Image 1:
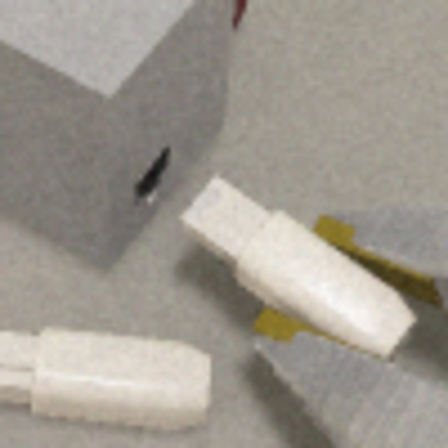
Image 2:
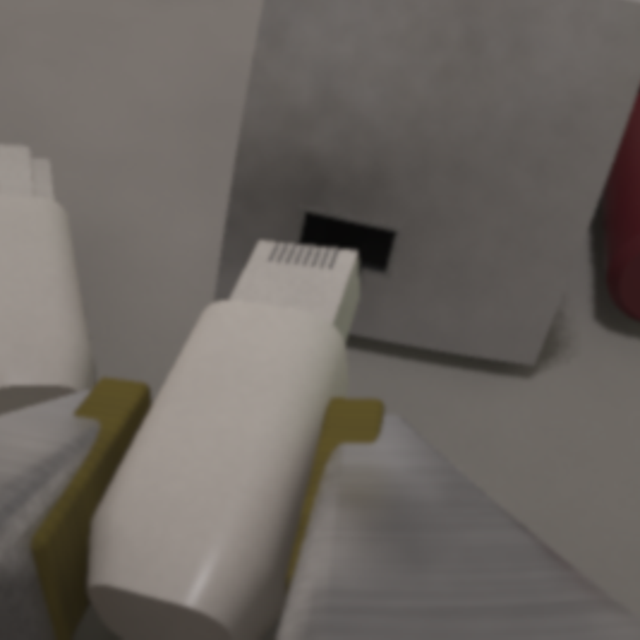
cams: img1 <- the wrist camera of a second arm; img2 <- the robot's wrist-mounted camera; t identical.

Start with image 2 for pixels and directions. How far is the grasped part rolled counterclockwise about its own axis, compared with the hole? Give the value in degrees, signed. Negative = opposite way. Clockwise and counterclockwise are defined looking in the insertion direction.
13
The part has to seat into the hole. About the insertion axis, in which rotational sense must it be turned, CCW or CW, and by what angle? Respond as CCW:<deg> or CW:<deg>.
CW:13
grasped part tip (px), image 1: [198, 202]
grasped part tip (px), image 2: [310, 267]
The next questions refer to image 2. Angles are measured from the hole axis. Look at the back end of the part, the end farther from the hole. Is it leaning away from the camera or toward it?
Away
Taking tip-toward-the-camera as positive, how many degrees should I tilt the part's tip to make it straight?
-3 degrees
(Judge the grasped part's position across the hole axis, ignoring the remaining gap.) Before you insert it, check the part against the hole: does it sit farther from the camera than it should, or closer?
Closer
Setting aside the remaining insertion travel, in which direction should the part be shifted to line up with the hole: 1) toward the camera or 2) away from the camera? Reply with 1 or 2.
2
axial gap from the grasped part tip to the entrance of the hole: 13 mm
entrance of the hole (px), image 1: [153, 174]
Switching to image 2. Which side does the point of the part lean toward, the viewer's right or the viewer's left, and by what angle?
The viewer's right, 7°
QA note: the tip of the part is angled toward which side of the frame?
Right
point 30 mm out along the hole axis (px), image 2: [321, 400]
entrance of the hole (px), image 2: [346, 242]
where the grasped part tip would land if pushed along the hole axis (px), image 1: [143, 172]
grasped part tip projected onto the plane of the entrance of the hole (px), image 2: [323, 207]
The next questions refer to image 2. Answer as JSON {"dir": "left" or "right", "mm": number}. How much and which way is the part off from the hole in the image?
{"dir": "left", "mm": 4}
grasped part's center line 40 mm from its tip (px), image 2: [198, 541]
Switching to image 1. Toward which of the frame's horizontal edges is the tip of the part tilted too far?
Toward the top edge
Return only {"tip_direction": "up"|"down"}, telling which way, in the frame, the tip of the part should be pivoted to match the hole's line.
{"tip_direction": "down"}
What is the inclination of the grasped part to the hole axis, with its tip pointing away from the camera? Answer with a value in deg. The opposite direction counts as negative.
1
